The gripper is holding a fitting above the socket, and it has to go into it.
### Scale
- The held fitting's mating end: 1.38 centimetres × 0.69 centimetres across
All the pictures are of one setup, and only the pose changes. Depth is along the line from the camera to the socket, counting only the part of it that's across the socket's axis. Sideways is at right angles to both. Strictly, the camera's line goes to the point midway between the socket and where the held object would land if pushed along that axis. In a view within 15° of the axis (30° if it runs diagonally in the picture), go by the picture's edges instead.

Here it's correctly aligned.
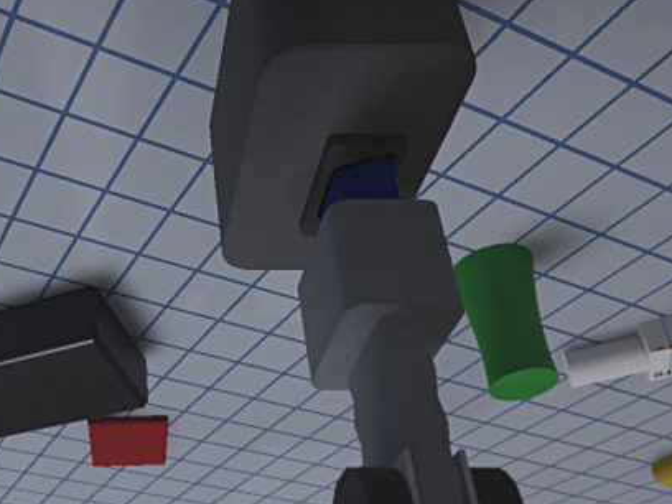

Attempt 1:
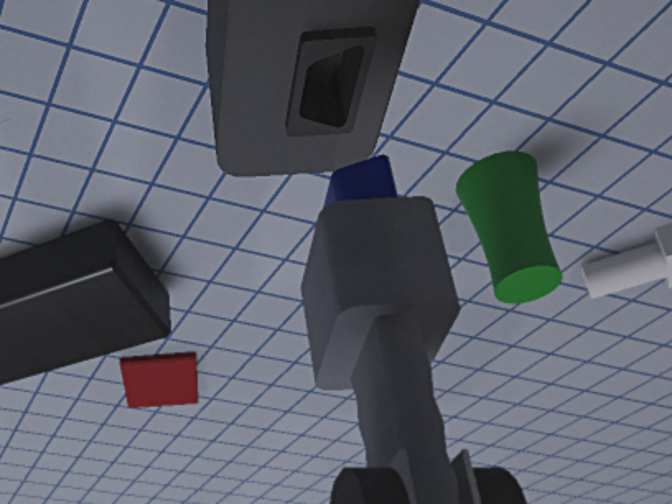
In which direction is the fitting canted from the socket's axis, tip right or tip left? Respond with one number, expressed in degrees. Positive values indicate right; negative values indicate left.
0
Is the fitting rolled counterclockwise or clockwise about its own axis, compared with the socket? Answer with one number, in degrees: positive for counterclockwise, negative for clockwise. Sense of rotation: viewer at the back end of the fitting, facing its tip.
0
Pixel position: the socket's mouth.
(328, 90)

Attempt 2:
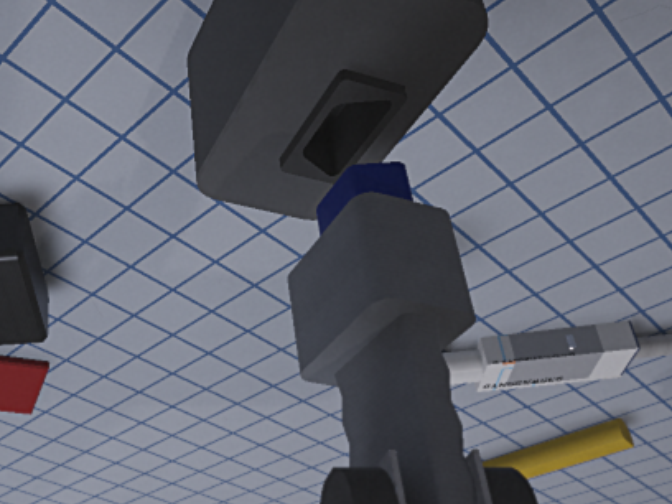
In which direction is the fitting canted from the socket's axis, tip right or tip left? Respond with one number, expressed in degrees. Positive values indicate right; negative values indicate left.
0
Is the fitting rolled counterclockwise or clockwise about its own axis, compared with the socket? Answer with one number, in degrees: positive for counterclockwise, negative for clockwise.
0
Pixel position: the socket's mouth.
(340, 135)

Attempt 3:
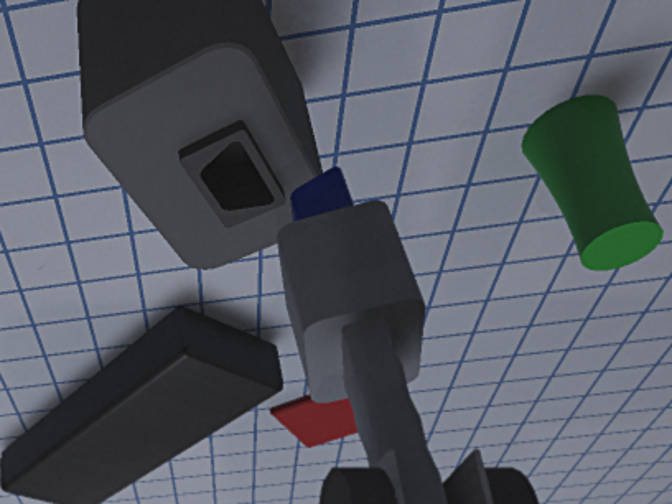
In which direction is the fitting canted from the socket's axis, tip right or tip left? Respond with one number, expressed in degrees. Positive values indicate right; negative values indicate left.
-3
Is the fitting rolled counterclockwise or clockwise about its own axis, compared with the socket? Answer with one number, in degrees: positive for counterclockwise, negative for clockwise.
-16
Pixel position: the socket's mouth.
(234, 182)

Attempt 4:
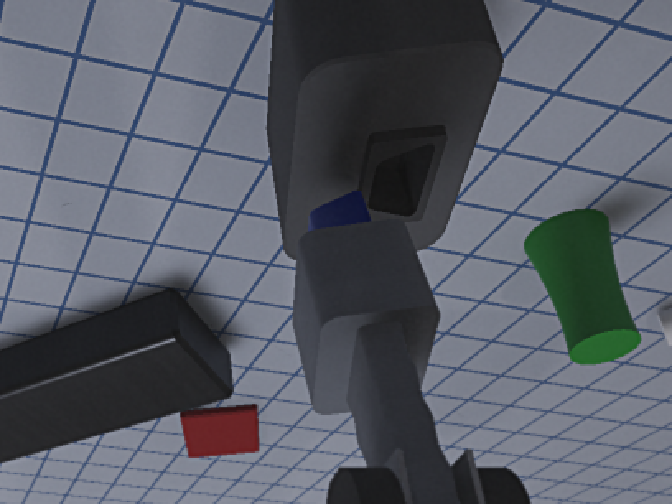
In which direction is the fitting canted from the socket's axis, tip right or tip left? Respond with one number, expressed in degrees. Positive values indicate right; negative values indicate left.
-5
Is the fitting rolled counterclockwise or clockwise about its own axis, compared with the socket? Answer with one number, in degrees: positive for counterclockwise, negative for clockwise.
0
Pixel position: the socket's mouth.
(398, 184)

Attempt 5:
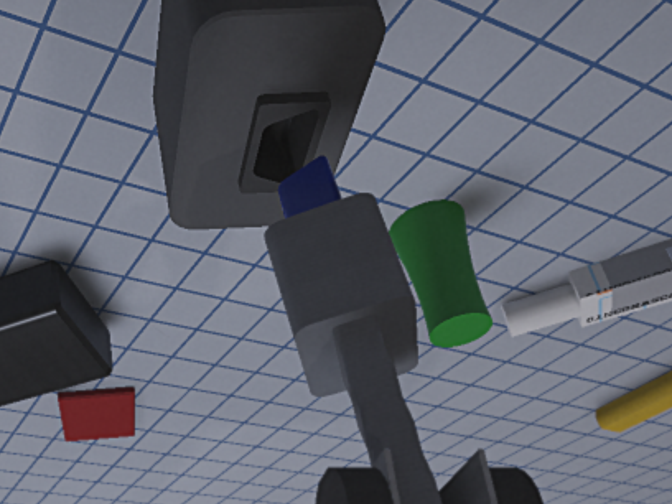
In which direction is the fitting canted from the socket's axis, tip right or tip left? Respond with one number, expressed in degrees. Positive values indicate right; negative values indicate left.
-4
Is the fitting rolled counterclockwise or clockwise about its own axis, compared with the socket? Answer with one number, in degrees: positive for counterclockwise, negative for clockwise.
22
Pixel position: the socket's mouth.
(283, 150)

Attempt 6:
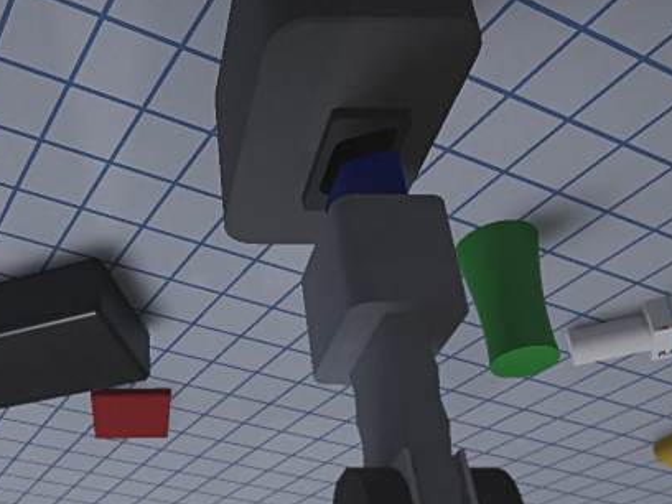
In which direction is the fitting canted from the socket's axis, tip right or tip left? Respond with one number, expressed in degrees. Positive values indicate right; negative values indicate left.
0
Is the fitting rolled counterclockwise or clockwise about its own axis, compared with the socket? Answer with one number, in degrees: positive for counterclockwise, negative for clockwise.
0
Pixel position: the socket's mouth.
(354, 168)

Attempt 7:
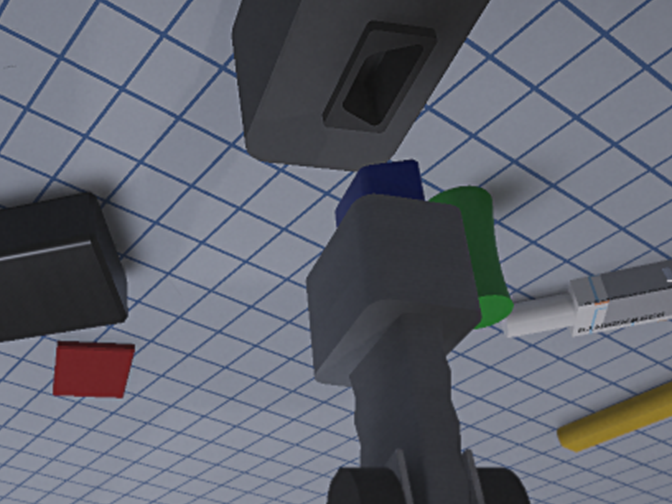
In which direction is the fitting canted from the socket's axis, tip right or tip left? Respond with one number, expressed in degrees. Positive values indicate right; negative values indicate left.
3
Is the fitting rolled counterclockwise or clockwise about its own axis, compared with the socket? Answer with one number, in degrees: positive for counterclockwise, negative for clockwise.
0
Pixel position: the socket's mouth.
(377, 85)
